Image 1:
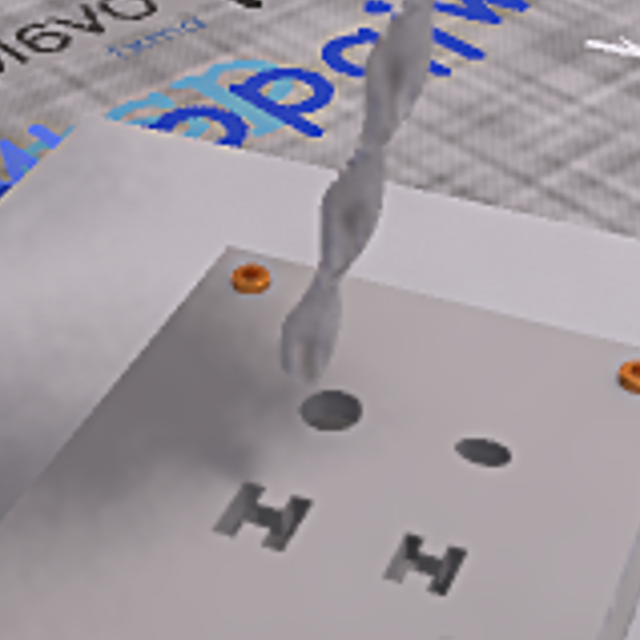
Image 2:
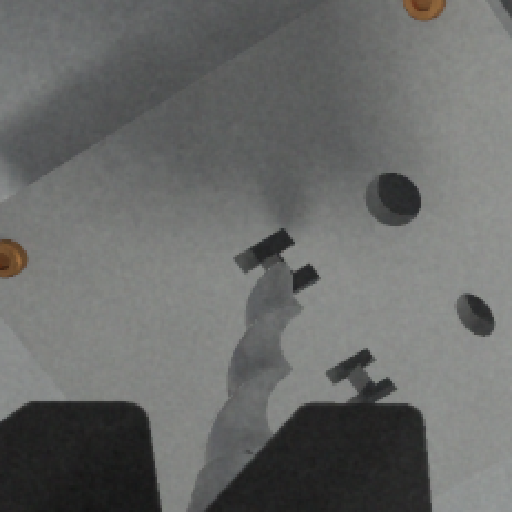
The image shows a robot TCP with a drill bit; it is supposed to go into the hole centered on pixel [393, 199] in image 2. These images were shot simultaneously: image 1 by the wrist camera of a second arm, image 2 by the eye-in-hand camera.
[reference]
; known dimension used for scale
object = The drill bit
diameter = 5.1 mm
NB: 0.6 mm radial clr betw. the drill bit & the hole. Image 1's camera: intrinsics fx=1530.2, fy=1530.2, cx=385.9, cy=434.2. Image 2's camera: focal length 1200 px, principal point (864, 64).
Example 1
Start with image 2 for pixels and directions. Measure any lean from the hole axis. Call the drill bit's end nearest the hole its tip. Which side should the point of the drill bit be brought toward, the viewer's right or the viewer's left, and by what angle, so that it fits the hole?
The viewer's right, 21°
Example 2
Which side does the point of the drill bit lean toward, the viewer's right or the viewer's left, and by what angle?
The viewer's left, 21°
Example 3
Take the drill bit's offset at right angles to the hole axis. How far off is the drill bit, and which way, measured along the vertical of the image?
5 mm toward the bottom
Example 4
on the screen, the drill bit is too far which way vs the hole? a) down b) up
a
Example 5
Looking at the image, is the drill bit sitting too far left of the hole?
Yes
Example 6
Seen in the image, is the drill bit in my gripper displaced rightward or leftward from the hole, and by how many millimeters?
Leftward, 7 mm
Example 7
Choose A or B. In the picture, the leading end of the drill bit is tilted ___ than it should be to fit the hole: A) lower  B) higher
B
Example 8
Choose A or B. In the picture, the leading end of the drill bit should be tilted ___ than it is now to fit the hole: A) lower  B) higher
A
